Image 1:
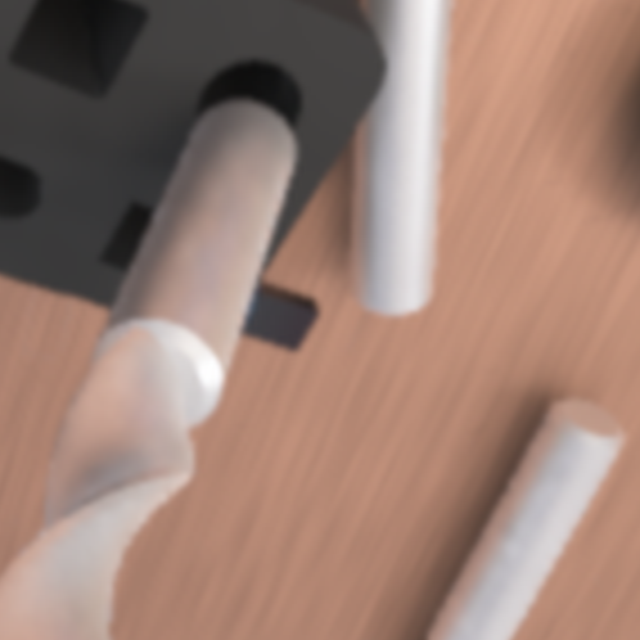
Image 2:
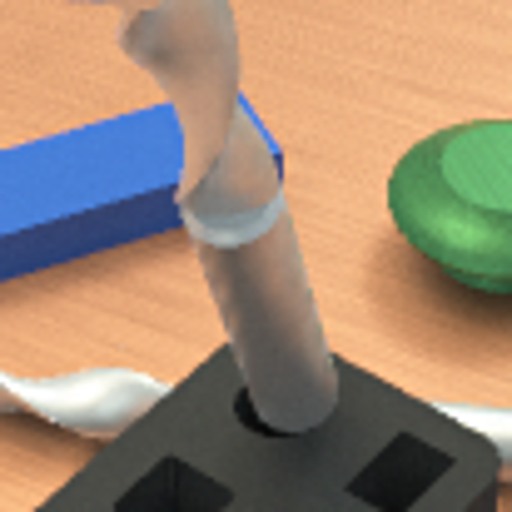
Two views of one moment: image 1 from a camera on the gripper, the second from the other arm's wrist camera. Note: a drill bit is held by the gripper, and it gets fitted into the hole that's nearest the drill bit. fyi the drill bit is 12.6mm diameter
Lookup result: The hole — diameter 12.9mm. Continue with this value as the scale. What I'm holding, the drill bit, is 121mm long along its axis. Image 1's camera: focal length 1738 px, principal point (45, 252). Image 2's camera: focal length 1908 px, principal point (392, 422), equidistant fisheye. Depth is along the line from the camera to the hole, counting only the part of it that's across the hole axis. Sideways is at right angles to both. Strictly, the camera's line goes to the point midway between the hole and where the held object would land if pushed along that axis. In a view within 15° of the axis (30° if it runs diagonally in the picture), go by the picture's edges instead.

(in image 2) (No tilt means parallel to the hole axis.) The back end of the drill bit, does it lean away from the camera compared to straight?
No
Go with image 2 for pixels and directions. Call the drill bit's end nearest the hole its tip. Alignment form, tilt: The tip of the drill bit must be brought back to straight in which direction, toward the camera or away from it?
The tip must be brought back 17° toward the camera.
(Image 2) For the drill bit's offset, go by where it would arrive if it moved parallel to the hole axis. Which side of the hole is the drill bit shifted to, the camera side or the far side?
The camera side, 1.8 mm.
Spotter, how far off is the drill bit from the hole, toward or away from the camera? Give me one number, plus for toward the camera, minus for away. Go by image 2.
+1.8 mm
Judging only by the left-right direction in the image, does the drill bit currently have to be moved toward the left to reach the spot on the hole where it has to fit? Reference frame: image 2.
Yes
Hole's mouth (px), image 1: (249, 107)
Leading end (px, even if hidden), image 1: (244, 145)
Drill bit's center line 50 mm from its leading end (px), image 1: (161, 359)
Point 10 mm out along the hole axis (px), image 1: (263, 147)
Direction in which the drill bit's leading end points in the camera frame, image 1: [0.26, -0.46, 0.85]
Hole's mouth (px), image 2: (277, 405)
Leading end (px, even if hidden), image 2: (296, 395)
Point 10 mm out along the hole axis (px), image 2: (275, 356)
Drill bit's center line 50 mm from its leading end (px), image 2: (236, 215)
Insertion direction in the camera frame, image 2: [-0.01, 0.68, 0.73]
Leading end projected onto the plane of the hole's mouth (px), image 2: (297, 413)
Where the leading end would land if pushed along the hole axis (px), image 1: (239, 131)
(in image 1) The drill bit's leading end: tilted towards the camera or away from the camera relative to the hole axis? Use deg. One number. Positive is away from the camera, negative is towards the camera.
10
